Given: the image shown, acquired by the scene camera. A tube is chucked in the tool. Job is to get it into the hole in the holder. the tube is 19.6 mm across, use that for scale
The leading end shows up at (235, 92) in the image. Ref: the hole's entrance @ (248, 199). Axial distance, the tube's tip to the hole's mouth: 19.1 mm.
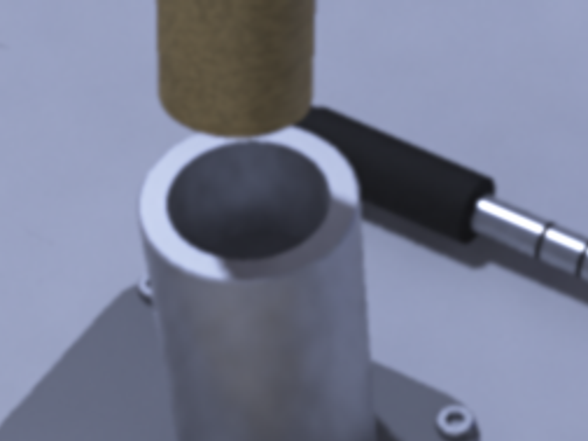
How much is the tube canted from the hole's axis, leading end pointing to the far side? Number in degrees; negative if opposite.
-8
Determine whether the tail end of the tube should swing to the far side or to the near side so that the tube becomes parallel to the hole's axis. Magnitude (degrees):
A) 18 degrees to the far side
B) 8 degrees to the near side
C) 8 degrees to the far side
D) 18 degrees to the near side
B
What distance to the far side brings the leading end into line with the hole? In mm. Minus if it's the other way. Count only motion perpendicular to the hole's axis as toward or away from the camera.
0
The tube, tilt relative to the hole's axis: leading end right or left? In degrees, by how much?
6 degrees left
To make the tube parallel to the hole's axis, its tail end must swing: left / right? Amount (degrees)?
6 degrees left
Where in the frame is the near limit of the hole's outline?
(255, 260)
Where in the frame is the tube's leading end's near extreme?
(242, 138)
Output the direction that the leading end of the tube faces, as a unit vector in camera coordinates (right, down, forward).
[-0.08, 0.70, 0.71]
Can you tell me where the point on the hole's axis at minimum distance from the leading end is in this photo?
(235, 93)
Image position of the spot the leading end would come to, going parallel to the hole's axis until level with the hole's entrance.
(248, 198)
